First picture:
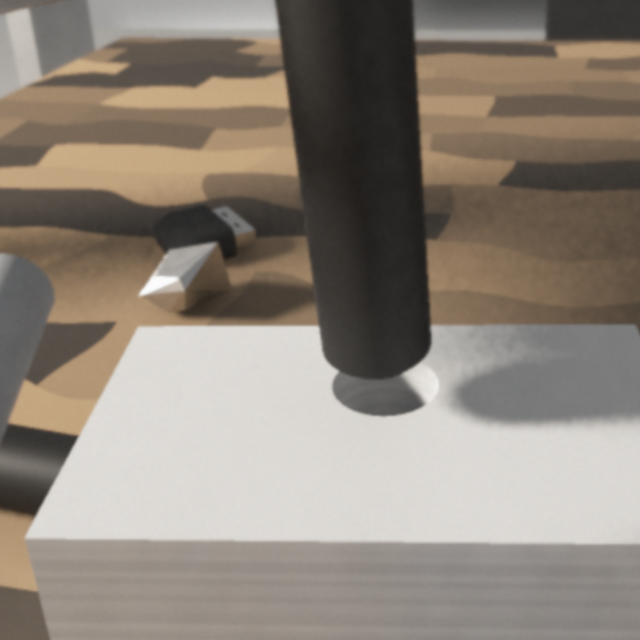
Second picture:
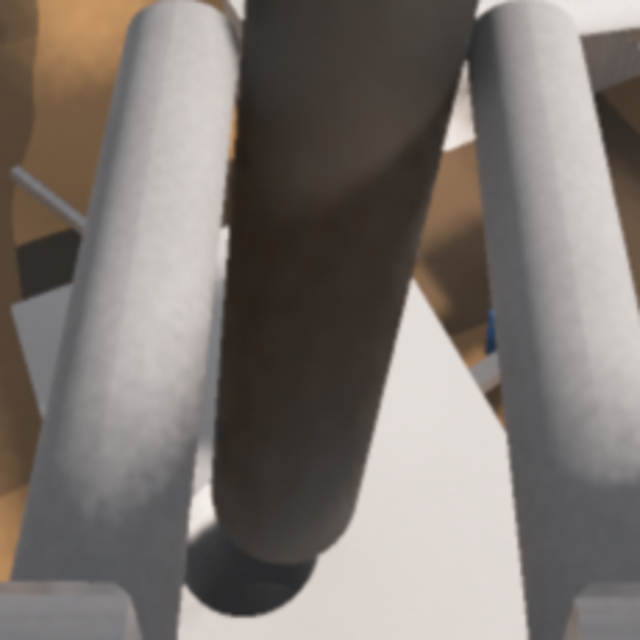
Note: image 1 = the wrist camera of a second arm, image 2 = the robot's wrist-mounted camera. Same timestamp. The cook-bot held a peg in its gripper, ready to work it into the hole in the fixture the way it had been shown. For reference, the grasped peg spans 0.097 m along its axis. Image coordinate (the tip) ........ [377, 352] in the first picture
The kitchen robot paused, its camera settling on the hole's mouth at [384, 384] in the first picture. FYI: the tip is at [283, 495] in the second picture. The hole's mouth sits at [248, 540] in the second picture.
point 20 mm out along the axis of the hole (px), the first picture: [382, 280]
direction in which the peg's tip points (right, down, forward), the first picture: [0.08, 0.86, 0.50]
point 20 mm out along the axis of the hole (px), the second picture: [238, 461]
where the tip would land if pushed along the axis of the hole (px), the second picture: [286, 530]
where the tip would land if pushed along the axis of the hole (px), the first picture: [379, 400]

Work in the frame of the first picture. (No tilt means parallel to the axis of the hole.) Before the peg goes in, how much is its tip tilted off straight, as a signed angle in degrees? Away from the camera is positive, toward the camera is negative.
+5.7°

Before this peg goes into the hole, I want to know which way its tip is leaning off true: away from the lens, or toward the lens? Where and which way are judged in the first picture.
Away from the lens

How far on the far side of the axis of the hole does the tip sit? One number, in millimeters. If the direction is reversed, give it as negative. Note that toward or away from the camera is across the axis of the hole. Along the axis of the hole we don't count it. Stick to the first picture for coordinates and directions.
-4.7

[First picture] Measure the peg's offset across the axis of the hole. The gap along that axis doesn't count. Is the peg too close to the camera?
Yes.

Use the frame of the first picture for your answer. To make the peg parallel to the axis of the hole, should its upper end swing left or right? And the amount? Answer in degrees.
right, 2.9°

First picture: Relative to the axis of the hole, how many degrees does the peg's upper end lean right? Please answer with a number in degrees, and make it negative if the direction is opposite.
-2.9
